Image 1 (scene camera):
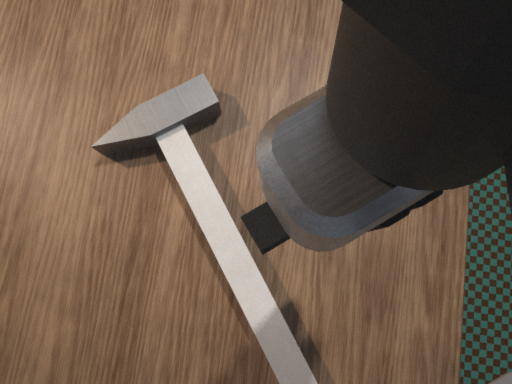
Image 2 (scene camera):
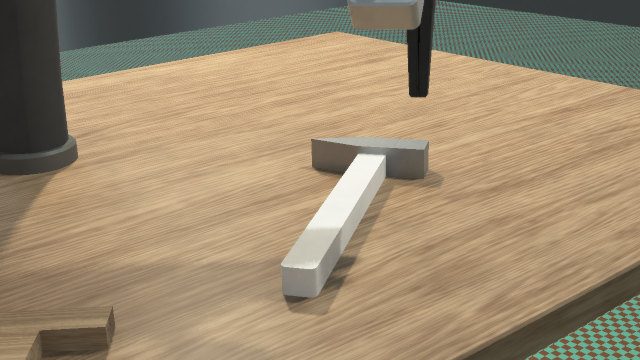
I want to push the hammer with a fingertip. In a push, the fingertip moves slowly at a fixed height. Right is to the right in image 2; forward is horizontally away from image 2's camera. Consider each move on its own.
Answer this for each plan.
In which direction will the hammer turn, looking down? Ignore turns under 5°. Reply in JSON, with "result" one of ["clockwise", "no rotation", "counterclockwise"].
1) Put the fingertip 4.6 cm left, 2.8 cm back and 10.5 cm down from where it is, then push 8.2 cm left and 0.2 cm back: {"result": "clockwise"}
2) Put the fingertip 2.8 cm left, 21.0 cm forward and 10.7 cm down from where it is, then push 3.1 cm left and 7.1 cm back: {"result": "counterclockwise"}
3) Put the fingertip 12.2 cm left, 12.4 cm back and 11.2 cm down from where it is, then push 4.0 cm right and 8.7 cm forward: {"result": "no rotation"}
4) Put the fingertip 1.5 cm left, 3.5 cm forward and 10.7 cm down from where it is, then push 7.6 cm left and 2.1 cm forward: {"result": "clockwise"}
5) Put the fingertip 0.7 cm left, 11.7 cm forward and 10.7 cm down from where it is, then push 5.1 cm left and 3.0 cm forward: {"result": "clockwise"}
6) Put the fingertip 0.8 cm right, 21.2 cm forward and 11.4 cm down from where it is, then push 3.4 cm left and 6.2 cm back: {"result": "no rotation"}
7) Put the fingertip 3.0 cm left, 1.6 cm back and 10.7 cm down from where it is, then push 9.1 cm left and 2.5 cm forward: {"result": "clockwise"}
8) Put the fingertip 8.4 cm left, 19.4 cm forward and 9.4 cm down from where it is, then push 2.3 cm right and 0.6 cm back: {"result": "no rotation"}
